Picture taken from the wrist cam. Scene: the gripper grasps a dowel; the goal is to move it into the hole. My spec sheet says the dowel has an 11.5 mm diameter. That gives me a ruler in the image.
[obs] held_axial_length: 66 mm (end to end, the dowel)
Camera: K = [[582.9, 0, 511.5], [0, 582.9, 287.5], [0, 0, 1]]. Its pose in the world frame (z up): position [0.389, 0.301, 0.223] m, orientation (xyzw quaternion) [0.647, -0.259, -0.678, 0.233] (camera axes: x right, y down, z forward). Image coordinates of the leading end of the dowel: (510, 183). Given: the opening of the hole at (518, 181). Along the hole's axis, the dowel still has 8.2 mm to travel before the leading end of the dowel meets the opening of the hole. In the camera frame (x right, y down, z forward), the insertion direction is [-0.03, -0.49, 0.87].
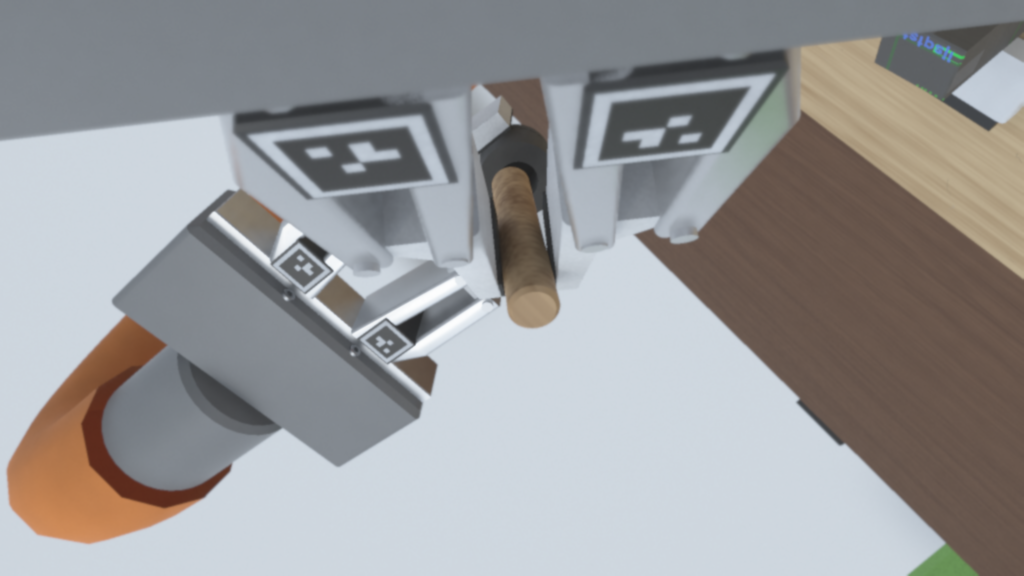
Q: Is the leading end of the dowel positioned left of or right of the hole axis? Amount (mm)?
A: 2.4 mm left
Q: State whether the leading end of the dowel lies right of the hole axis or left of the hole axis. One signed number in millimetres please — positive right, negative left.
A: -2.4
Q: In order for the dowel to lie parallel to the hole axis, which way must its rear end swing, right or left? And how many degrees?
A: 2 degrees left
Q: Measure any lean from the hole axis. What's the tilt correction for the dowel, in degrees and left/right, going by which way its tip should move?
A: 2° right
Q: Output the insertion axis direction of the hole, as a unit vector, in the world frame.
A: [-0.86, 0.43, -0.27]
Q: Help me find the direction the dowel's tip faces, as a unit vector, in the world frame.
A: [-0.81, 0.51, -0.28]
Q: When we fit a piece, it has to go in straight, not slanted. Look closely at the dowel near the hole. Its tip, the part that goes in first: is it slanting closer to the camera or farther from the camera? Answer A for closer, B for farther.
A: A
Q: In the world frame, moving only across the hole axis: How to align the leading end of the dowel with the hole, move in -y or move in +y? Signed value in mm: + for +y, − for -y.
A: -3.1
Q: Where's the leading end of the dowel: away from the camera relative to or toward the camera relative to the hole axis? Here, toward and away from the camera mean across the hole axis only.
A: toward
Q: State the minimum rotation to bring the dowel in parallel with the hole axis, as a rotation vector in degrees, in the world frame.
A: [-1, 1, 5]
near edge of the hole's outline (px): (516, 161)
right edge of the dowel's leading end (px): (525, 181)
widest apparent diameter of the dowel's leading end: 31 px
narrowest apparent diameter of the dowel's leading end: 28 px
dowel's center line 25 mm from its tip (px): (517, 220)
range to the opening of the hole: 19.1 cm
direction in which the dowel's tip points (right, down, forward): [-0.08, -0.55, 0.83]
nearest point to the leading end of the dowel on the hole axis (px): (519, 190)
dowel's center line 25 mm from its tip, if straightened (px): (512, 214)
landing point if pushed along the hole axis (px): (509, 174)
